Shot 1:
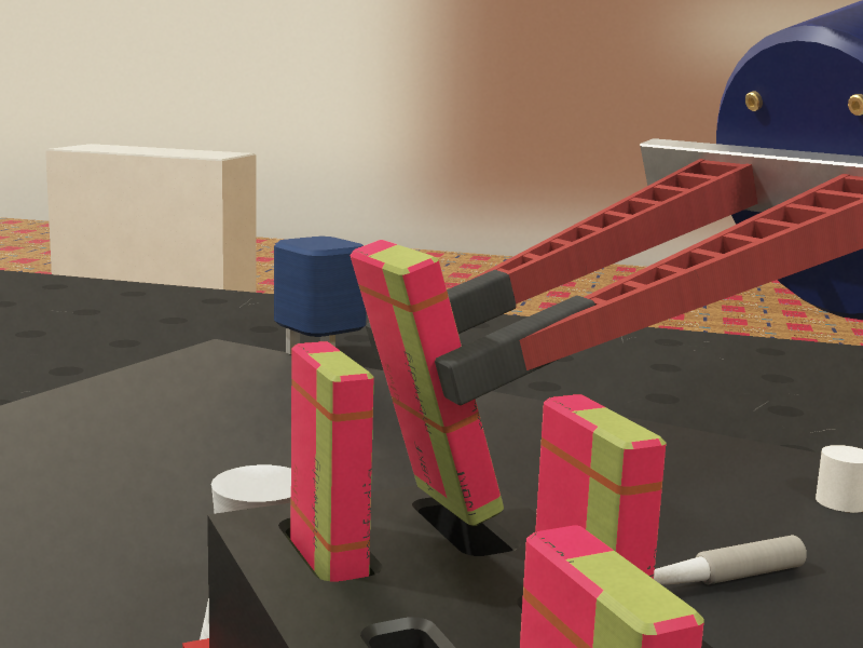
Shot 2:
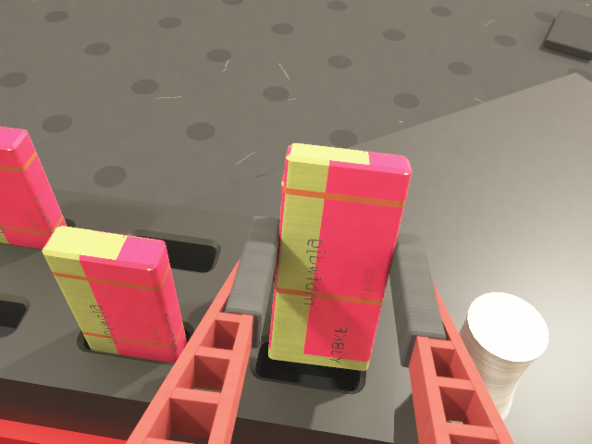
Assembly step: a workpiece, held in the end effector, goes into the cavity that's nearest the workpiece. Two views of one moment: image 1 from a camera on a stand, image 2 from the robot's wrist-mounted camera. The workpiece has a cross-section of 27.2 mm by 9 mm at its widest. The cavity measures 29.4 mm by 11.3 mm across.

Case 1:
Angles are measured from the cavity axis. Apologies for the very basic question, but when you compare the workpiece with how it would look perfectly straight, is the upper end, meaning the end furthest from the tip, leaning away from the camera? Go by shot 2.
Yes
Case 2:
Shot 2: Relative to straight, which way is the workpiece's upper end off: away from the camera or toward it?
Its upper end is off away from the camera.
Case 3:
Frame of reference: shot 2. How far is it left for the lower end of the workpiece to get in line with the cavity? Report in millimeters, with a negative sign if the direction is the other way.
+2.3
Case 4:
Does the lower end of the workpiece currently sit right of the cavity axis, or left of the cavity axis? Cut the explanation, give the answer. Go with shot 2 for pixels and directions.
Right
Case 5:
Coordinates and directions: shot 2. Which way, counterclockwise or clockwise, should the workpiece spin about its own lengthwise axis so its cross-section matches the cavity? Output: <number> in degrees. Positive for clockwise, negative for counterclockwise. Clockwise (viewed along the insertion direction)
+2.7
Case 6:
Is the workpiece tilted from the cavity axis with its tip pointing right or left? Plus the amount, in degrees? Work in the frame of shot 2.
0.5° left
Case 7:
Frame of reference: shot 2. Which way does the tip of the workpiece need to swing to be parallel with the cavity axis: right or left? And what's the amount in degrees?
0.5° right
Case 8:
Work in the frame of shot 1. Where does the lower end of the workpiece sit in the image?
(459, 499)
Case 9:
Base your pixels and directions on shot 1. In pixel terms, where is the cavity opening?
(464, 523)
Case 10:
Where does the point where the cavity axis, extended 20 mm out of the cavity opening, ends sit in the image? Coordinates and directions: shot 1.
(468, 439)
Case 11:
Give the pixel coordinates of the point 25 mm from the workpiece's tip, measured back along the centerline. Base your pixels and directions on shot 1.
(432, 401)
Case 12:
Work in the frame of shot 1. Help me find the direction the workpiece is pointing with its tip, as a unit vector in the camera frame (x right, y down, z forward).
[0.25, 0.91, 0.34]
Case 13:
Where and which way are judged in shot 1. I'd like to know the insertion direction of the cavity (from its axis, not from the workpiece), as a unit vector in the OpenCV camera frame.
[-0.04, 0.97, 0.23]
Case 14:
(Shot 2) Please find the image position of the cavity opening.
(308, 363)
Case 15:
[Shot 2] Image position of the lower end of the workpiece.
(318, 355)
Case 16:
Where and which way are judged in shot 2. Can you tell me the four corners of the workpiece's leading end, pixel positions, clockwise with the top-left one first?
(273, 340), (363, 352), (364, 371), (270, 359)
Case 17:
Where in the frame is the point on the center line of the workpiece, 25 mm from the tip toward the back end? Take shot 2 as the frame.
(329, 282)
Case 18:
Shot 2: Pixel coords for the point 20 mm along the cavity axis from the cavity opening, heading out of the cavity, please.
(313, 326)
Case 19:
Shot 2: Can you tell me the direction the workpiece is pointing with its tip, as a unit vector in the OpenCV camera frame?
[-0.09, 0.86, 0.50]
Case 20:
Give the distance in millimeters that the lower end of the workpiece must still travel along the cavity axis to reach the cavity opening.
4.9 mm
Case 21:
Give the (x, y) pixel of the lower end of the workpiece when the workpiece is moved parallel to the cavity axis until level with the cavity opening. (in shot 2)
(316, 363)
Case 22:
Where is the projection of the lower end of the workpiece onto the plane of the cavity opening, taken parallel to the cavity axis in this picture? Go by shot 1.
(459, 519)
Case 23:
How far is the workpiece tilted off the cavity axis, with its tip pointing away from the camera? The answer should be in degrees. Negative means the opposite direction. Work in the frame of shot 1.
+7.9
